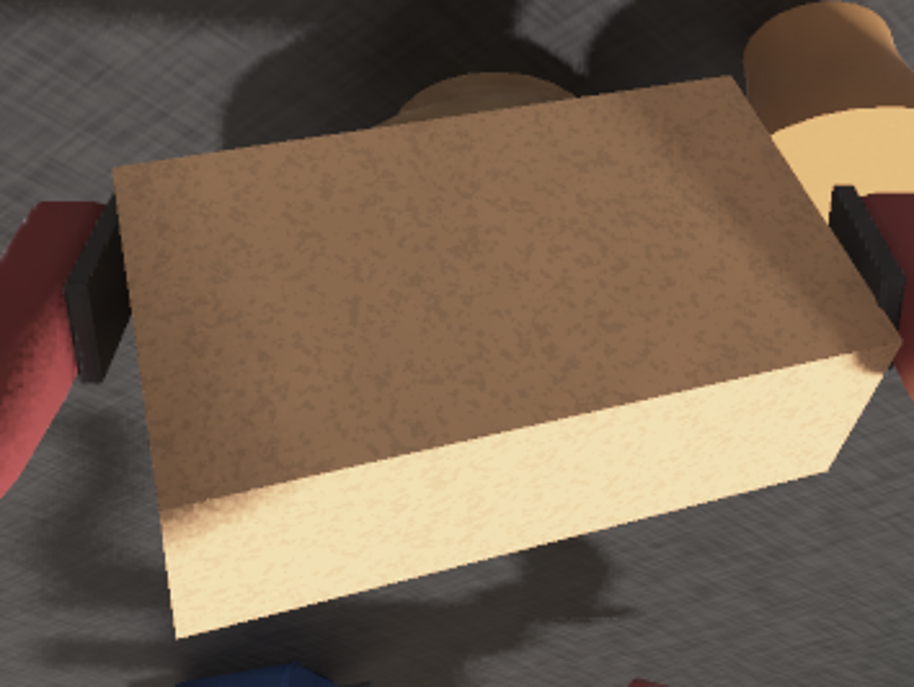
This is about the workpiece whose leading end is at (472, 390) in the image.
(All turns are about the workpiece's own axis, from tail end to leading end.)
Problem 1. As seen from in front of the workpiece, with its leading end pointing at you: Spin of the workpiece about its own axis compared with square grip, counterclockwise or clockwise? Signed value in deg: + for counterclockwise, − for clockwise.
-17

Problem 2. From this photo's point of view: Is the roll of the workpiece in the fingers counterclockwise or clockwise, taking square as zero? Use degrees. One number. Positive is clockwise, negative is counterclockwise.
-17

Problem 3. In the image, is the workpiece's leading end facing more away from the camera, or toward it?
away
